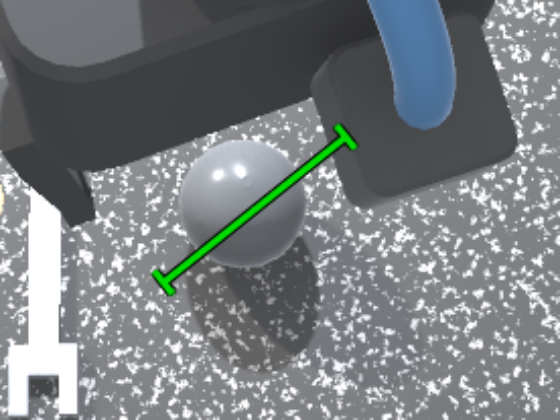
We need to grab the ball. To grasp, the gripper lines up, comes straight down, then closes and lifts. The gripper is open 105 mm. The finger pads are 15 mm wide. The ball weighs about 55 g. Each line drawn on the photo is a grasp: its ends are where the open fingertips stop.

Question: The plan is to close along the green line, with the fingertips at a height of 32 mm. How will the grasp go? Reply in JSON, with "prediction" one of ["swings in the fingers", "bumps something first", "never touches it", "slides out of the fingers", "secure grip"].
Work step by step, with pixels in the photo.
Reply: Open fingertips: (163, 282) and (345, 136)
Way in: clear.
The fingers overlap it by 24 mm from their tips.
Width at the pads: 54 mm
Once gripped, the pads press on it about 10° from head-on.
Weight: about 55 g
Center of mass: (242, 204), 6 mm horizontally from the middle of where it's gripped
The pads can hold that.
Answer: {"prediction": "secure grip"}
